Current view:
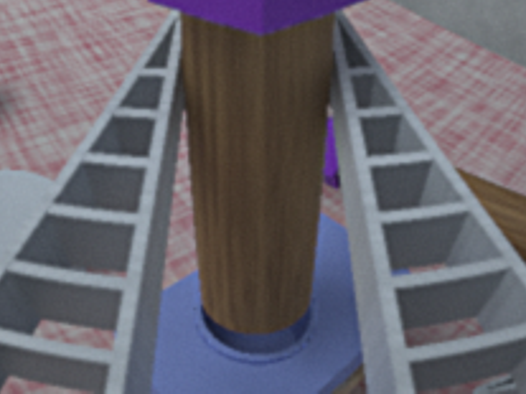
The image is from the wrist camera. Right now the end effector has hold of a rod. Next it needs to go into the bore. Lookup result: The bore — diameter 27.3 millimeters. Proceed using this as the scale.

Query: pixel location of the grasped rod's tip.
(256, 292)
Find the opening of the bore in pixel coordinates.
(256, 310)
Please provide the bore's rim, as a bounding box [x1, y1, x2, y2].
[201, 269, 311, 354]
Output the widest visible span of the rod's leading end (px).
111
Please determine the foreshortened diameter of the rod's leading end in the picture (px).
79
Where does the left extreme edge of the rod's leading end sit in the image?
(202, 283)
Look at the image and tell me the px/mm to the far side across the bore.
3.1
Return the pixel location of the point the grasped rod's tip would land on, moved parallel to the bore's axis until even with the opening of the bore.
(251, 308)
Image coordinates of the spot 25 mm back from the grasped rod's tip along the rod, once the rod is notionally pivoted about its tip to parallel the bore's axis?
(269, 239)
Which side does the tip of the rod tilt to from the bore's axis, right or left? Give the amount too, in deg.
7° right
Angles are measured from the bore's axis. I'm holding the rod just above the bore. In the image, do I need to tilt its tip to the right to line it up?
No
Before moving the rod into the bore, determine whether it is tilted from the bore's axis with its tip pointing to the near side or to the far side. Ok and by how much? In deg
4° to the near side
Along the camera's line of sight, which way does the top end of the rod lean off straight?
Away from the camera
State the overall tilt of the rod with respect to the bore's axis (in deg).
8
